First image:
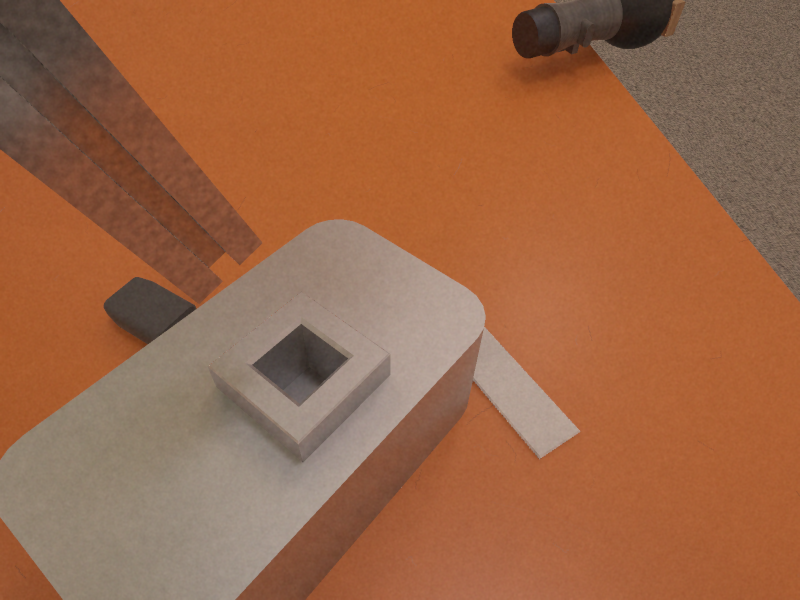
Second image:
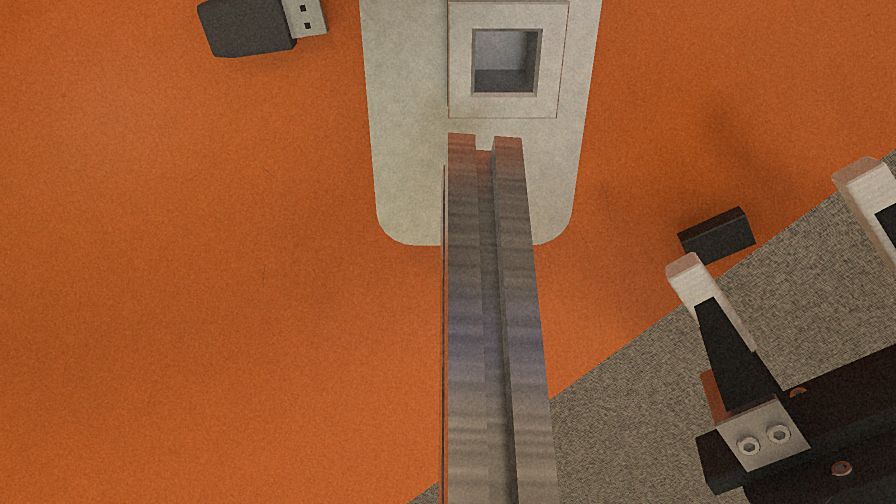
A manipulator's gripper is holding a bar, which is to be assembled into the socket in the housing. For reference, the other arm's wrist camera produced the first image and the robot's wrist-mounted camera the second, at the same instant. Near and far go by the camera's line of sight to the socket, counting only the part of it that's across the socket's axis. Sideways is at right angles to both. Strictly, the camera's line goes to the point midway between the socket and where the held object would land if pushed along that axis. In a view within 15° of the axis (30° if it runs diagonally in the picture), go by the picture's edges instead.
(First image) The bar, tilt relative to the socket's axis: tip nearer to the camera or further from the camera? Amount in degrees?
10° further

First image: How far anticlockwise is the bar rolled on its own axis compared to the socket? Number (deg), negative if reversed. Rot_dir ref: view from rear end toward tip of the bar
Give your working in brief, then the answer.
Across its tip, its midline runs from (175, 279) to (237, 220)
Matched to the socket, that would run from (177, 281) to (234, 218)
So it's rolled about 6° clockwise
Answer: -6

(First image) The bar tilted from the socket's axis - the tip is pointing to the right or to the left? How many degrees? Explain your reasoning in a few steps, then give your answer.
Tip at (206, 249)
30 mm back along its center line: (93, 139)
If it were straight, that would be at (154, 96)
The difference has a component of 69.3 px to the left
At about 7.92 px/mm, that's 69.3 / 7.92 = 8.8 mm
Its rear end leans asin(8.8 / 30) = 17° that way, so its tip points to the right
Answer: 17° right
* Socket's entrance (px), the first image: (299, 359)
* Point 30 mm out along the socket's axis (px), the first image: (281, 270)
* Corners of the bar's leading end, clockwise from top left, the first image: (152, 256), (213, 199), (262, 243), (199, 304)
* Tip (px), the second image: (479, 161)
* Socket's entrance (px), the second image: (505, 64)
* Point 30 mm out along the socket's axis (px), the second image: (517, 107)
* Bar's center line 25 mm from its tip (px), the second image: (483, 258)
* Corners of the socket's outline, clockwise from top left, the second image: (476, 32), (538, 32), (533, 93), (474, 93)
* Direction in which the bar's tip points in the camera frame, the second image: [0.00, -0.82, 0.58]
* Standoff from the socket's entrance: 37.2 mm
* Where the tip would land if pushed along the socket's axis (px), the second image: (473, 98)
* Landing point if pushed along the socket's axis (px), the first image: (246, 365)
